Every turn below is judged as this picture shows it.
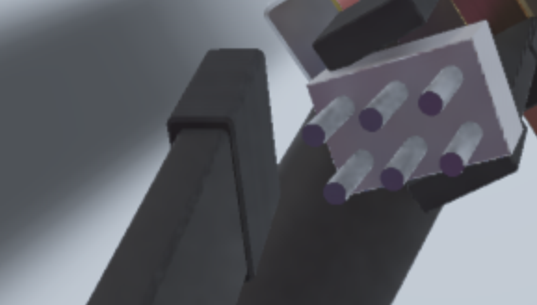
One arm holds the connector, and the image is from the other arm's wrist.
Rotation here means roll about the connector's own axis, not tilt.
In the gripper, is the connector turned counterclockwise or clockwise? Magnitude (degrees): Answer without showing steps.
clockwise, 12°
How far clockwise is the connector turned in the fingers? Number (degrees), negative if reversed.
12
